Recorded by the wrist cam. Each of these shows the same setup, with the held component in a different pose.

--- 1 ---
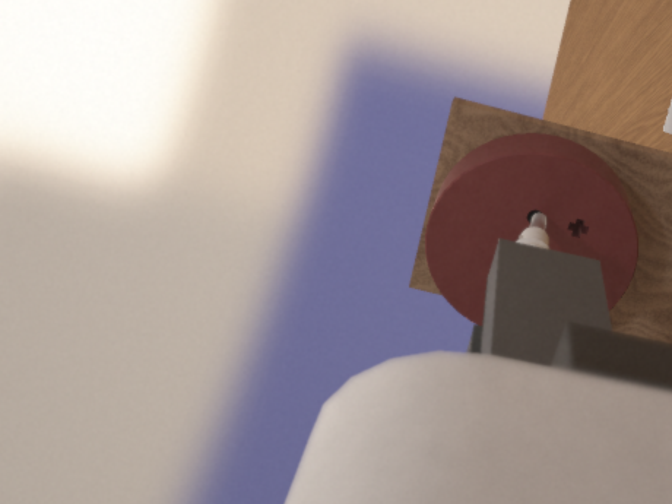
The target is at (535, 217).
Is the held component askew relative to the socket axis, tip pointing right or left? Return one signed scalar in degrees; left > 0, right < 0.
-5
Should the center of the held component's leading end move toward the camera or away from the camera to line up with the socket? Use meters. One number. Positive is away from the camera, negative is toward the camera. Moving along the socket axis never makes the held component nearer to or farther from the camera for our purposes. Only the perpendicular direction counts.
-0.0002

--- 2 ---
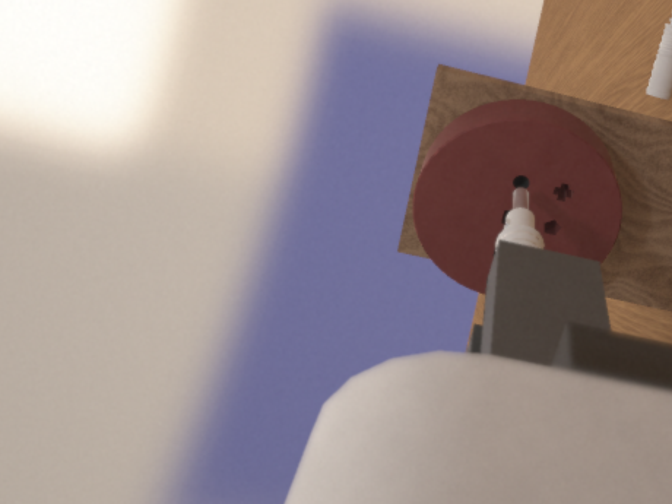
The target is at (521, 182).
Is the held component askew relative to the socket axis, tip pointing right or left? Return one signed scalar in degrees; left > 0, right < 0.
0
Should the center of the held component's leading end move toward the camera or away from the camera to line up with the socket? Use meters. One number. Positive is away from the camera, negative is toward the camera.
0.0000

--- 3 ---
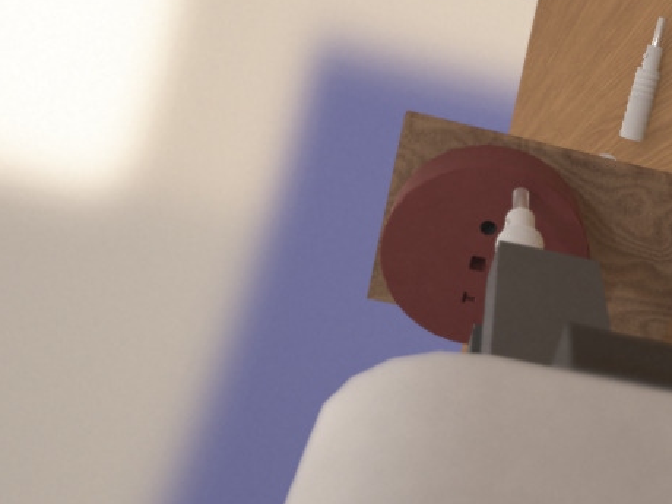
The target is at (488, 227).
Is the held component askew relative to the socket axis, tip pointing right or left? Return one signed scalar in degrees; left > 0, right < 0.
-1
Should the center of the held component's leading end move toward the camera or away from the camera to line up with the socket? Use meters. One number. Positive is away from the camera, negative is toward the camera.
0.0140

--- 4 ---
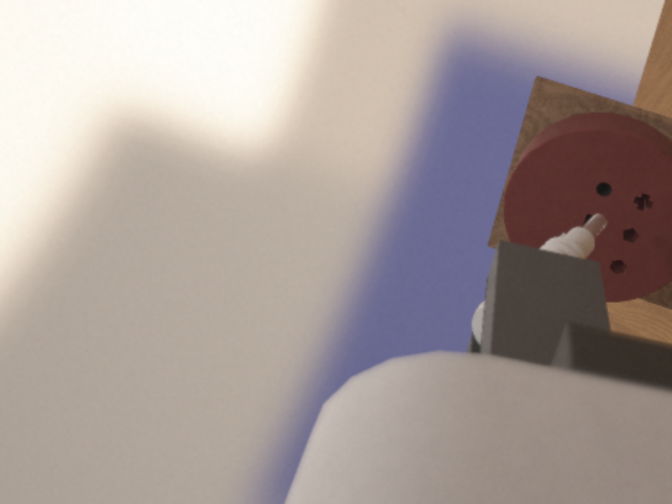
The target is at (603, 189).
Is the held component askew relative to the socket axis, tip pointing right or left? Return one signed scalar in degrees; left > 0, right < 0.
-17
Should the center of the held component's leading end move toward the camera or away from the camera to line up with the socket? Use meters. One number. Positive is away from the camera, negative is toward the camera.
0.0016

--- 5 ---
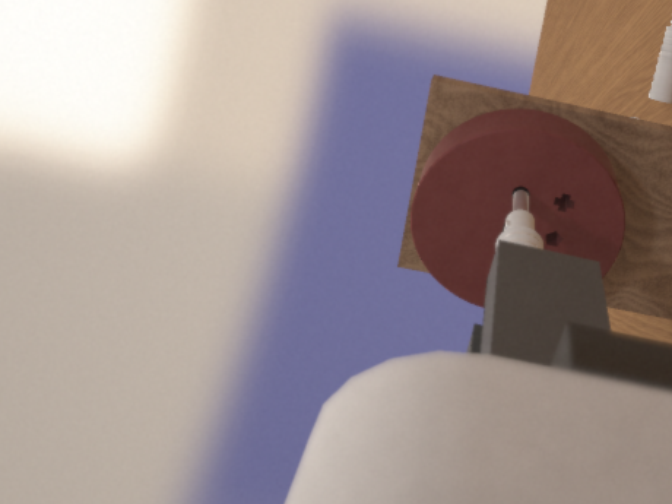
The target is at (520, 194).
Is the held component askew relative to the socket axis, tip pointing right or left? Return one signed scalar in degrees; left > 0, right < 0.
0
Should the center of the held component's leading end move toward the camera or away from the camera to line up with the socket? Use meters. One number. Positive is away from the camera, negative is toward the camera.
0.0000

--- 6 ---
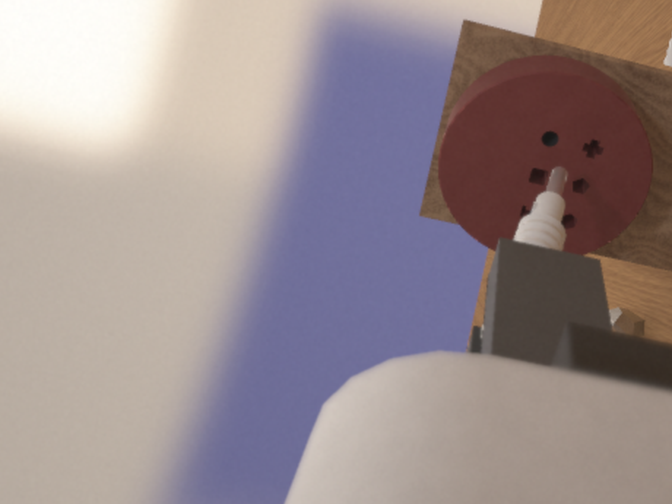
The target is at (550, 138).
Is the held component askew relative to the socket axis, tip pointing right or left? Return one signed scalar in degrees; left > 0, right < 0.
-14
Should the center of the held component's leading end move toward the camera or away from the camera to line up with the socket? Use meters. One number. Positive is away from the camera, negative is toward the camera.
-0.0068
